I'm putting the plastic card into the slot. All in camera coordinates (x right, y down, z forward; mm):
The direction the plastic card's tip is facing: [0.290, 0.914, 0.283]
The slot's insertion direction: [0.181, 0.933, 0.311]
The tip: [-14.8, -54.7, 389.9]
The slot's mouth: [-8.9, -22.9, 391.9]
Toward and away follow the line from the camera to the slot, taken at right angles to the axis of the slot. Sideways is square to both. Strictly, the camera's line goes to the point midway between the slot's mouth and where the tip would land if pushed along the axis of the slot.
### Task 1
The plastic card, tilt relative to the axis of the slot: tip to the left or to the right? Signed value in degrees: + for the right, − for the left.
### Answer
6.3
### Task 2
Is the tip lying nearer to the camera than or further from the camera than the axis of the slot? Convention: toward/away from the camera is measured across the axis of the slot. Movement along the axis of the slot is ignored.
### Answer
further
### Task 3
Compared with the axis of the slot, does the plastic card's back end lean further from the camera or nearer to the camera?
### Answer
further
